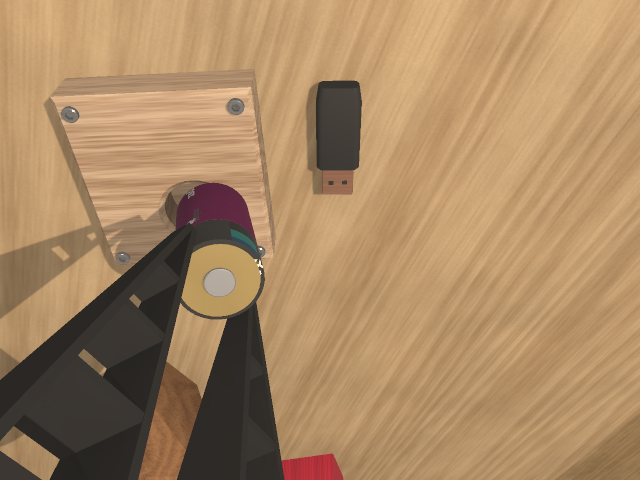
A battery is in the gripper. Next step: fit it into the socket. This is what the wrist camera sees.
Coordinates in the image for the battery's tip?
[213, 216]
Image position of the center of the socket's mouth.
[199, 213]
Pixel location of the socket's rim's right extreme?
[233, 221]
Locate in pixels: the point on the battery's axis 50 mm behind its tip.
[219, 281]
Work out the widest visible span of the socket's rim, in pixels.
71 px
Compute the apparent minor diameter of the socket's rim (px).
54 px
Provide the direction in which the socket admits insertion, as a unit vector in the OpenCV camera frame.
[-0.01, -0.64, 0.77]
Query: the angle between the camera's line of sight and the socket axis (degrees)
39°
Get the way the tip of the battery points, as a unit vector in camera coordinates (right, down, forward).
[-0.21, -0.41, 0.89]
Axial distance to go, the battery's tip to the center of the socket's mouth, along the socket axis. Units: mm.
6.9 mm
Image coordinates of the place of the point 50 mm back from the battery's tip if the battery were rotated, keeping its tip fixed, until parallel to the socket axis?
[190, 319]
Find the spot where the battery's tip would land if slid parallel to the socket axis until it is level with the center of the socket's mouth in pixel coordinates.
[215, 205]
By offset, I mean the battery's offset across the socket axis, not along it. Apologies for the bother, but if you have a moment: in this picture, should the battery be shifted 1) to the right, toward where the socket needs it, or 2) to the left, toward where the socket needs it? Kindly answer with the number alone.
2
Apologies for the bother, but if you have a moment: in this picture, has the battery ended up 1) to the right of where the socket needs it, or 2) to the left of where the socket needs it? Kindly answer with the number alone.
1
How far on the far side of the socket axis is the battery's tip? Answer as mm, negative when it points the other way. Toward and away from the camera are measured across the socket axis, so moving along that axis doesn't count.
-5.9
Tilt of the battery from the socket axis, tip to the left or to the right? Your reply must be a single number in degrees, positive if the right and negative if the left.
-6
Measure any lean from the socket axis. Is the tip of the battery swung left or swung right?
It's swung left.
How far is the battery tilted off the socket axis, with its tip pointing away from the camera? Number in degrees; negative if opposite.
+18
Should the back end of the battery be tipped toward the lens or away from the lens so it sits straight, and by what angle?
Away from the lens, 18°
